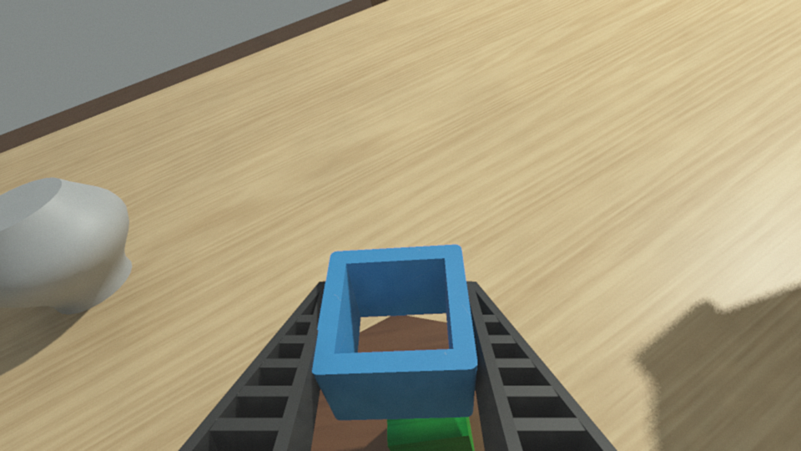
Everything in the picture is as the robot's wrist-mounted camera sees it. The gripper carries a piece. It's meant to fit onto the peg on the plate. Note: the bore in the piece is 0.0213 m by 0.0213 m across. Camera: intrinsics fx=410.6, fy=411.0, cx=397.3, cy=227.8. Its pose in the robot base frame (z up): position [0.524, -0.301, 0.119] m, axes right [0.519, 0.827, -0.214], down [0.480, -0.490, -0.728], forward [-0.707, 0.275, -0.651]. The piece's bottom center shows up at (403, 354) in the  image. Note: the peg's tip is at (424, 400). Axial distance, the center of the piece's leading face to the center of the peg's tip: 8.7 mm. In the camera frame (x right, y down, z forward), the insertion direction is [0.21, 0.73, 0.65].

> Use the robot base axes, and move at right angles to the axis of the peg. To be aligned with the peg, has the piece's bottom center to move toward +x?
yes
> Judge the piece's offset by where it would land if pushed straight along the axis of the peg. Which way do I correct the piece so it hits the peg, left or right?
right
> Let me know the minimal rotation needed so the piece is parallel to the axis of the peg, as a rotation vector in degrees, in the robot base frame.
[5, -6, 0]
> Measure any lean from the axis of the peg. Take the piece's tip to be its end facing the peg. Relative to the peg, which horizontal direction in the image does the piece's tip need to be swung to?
Right
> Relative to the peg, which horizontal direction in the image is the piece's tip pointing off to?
Left
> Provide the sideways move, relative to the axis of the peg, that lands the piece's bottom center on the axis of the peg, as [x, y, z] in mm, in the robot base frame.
[7.6, -1.2, 0.0]
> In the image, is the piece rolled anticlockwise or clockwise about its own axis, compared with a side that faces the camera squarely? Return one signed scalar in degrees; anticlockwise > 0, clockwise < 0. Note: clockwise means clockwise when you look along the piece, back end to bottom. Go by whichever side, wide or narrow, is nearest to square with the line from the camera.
-9
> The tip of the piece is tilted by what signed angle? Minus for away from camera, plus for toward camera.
-4°
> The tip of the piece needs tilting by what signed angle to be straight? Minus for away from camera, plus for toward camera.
+4°
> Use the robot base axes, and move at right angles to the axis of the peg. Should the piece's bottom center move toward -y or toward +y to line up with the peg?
-y
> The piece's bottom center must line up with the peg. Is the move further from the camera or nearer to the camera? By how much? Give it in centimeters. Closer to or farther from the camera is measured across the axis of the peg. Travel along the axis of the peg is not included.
nearer, 0.77 cm
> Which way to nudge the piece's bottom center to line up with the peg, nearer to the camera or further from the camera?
nearer
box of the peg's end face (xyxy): [385, 359, 468, 446]
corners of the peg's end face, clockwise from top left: (385, 370), (456, 359), (468, 435), (387, 446)
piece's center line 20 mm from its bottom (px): (394, 304)
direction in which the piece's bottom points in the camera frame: [0.09, 0.71, 0.69]
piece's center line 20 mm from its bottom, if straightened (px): (382, 301)
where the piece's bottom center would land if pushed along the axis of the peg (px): (410, 373)
